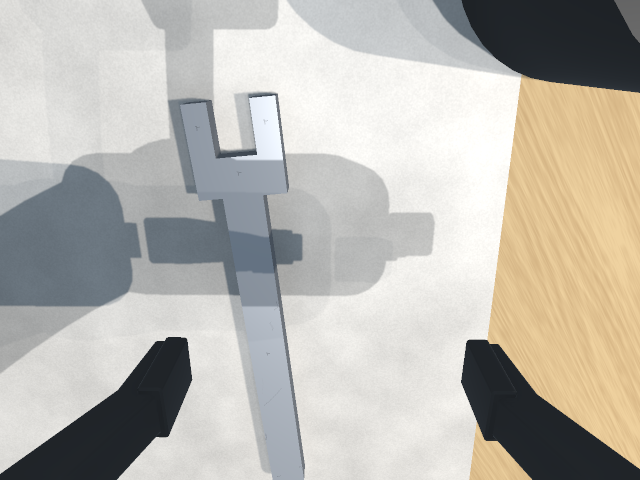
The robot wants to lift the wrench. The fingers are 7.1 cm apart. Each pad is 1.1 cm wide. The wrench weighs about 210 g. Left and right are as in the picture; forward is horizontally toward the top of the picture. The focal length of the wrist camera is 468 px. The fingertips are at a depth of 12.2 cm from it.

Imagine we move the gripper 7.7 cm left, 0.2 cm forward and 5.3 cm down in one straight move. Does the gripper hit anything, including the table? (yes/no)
no
